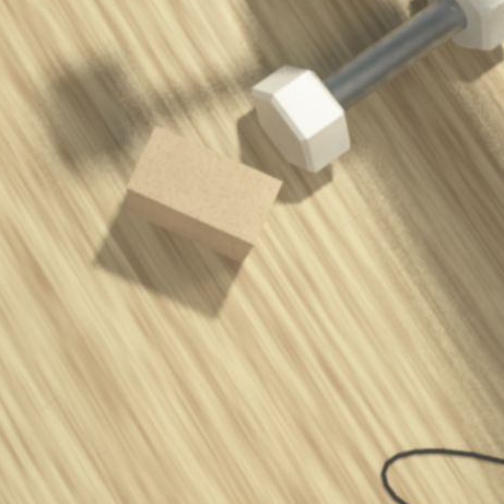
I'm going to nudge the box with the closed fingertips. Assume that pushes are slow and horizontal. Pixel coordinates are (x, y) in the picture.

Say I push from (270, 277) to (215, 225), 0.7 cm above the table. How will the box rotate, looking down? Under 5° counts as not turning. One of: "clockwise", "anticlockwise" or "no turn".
no turn
